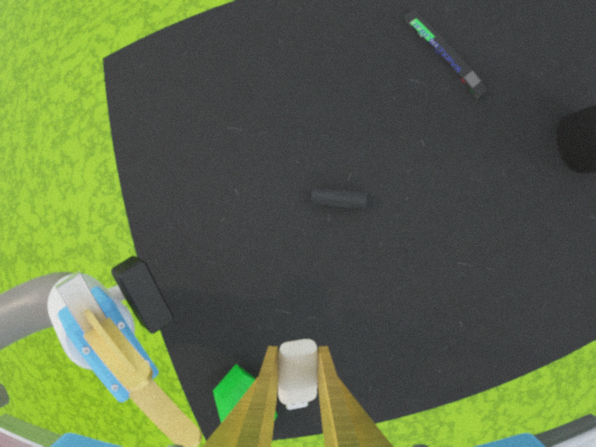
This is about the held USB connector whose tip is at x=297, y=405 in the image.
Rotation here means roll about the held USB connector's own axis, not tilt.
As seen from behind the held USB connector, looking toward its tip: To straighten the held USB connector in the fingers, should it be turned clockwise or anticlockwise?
clockwise
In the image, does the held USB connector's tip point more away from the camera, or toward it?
away
